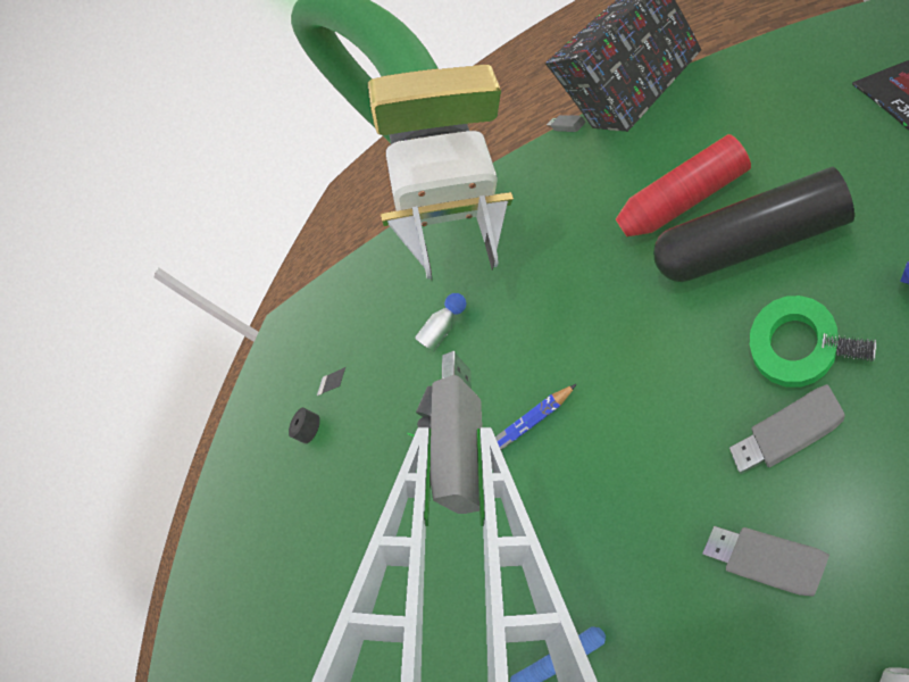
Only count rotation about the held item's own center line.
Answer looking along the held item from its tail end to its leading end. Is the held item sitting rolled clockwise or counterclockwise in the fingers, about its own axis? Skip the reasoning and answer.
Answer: counterclockwise

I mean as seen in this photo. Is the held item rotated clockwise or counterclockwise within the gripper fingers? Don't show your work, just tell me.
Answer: counterclockwise

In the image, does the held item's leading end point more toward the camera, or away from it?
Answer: away

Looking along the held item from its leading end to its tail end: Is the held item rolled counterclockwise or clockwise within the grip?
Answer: clockwise
